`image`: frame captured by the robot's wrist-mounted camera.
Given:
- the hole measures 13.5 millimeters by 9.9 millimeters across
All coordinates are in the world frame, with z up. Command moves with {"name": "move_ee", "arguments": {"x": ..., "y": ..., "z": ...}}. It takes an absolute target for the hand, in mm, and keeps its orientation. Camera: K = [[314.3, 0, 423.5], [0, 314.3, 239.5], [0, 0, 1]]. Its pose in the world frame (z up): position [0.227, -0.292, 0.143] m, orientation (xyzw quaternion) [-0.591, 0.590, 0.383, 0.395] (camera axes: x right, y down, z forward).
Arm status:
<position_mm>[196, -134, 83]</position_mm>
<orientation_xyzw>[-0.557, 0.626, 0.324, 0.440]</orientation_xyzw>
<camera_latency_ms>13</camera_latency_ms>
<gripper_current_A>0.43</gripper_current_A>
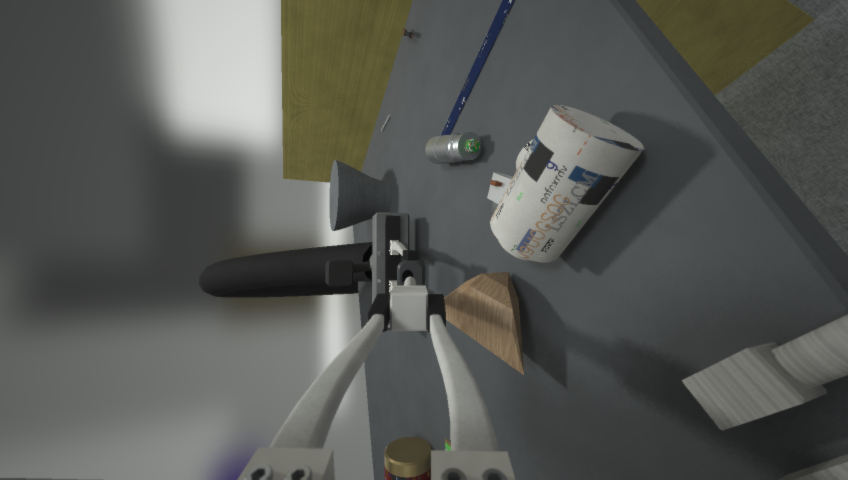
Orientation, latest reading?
[-0.557, 0.626, 0.324, 0.440]

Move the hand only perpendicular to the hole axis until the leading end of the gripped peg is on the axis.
{"name": "move_ee", "arguments": {"x": 198, "y": -132, "z": 87}}
